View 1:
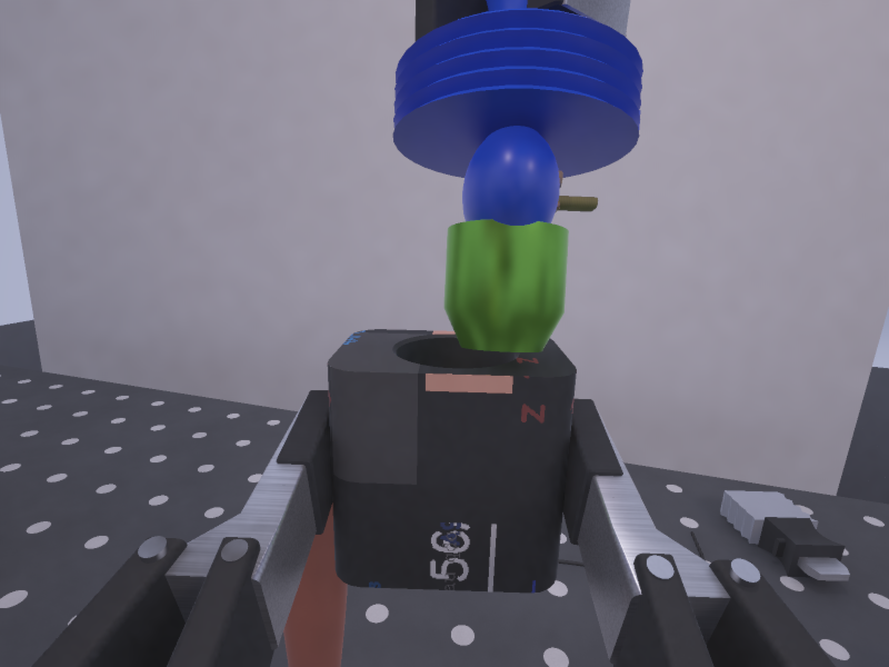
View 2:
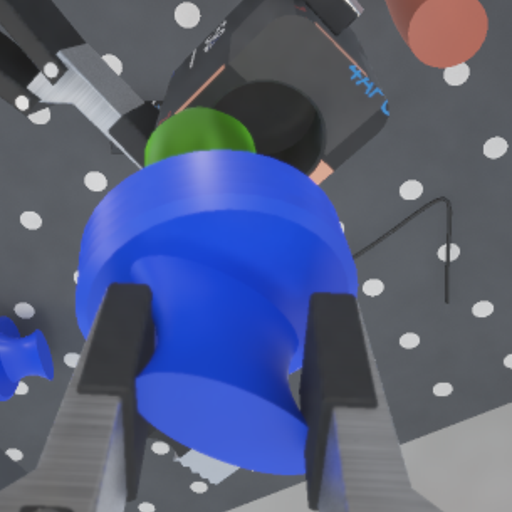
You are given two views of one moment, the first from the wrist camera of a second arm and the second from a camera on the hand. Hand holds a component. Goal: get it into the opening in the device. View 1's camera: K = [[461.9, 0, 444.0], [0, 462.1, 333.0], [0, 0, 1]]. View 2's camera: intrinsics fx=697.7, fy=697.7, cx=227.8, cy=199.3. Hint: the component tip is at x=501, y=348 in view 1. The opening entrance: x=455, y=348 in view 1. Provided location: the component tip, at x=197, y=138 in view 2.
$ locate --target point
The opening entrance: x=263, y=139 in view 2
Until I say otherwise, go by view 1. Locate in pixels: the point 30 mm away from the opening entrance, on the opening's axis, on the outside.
x=459, y=240
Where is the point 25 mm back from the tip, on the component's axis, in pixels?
x=506, y=248
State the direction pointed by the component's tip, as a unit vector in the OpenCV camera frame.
[-0.05, 1.00, 0.04]
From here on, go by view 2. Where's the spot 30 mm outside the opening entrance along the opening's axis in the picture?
x=265, y=189
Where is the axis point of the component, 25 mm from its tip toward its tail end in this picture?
x=204, y=192
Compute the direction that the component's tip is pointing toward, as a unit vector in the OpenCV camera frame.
[-0.10, -0.61, 0.79]
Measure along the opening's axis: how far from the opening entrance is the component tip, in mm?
4 mm
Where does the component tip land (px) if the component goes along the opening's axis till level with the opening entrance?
x=199, y=131
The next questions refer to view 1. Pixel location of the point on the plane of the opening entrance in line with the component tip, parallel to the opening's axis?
x=500, y=365
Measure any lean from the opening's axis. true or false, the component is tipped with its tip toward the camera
true
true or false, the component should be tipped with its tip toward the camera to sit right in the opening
false
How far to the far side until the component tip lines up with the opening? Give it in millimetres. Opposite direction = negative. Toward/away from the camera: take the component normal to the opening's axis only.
+14
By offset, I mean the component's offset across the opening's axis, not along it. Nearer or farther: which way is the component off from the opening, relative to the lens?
Nearer
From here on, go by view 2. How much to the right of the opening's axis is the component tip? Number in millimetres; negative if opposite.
-18
